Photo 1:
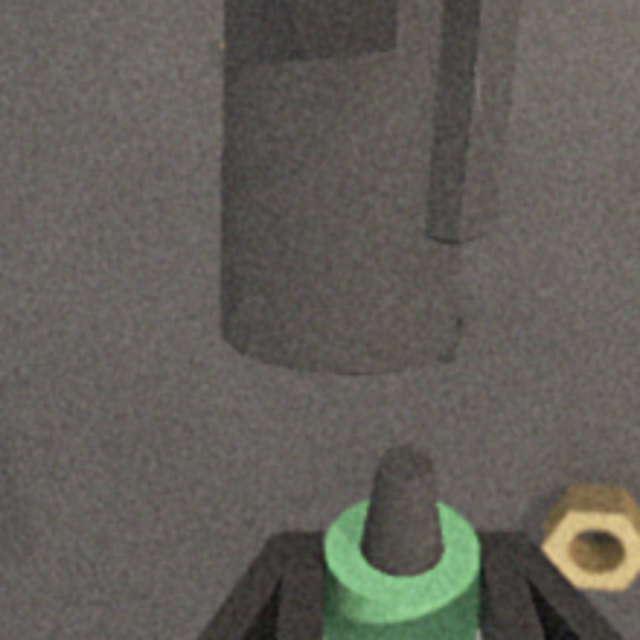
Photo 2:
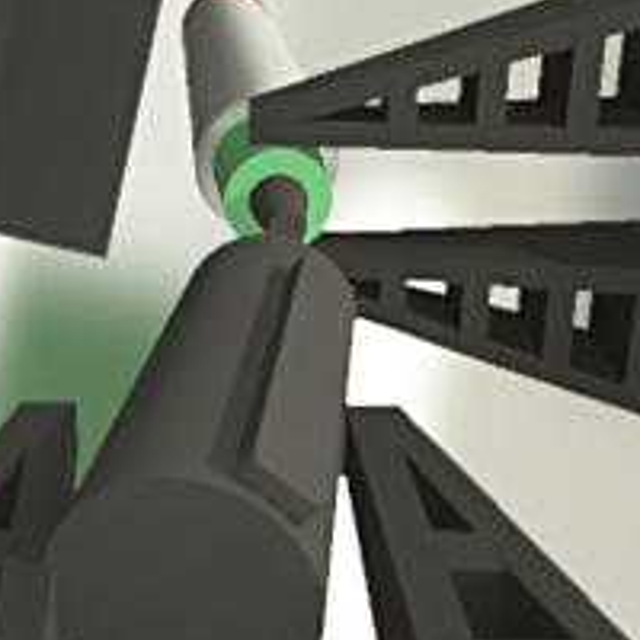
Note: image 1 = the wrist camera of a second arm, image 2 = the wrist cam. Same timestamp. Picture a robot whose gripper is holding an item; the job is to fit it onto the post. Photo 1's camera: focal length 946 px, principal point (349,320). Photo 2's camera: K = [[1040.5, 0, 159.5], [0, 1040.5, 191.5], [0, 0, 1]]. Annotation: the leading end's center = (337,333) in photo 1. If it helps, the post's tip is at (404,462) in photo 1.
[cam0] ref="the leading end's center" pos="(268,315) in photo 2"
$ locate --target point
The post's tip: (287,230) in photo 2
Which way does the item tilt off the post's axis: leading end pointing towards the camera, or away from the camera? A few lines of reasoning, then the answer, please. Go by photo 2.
Leading end at (268,315)
30 mm back along its center line: (222,466)
If it were straight, that would be at (306,490)
The difference has a component of 36.6 px towards the camera
At about 11.06 px/mm, that's 36.6 / 11.06 = 3.3 mm
Its rear end leans asin(3.3 / 30) = 6° that way, so its leading end points away from the camera
So: Away
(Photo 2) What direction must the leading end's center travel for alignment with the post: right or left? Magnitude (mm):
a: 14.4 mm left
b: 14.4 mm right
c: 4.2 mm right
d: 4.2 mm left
c
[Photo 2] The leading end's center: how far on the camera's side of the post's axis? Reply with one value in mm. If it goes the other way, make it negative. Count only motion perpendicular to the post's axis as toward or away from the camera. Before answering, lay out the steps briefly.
Photo 2: leading end at (268,315), post at (287,230)
Photo 1: leading end at (337,333), post at (404,462)
Let g be the gap along the axis, d the offset away from photo 2's camera, and s the offset to the right in photo 2
s ≈ -4.2 mm
In photo 2 it looks 7.9 mm out along the axis: 0.39 g + 0.92 d + 0.04 s = 7.9
In photo 1 it looks 9.6 mm out along the axis: 0.78 g - 0.19 d - 0.6 s = 9.6
Solving: g = 10.2 mm, d = 4.5 mm
So: -4.5
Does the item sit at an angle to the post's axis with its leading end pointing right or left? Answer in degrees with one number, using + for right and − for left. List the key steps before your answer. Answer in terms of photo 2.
Leading end at (268,315)
30 mm back along its center line: (222,466)
If it were straight, that would be at (306,490)
The difference has a component of 75.1 px left
At about 12.99 px/mm, that's 75.1 / 12.99 = 5.8 mm
Its rear end leans asin(5.8 / 30) = 11° that way, so its leading end points right
So: 11
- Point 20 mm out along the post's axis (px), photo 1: (412,234)
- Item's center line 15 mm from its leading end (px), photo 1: (348,137)
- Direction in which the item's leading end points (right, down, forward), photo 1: [-0.06, 0.95, 0.31]
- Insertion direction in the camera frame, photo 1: [0.00, 0.86, 0.50]
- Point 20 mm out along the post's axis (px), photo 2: (311,310)
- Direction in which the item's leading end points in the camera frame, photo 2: [0.22, -0.28, 0.94]
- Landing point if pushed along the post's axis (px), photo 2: (259,274)
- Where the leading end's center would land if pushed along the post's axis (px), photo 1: (338,439)
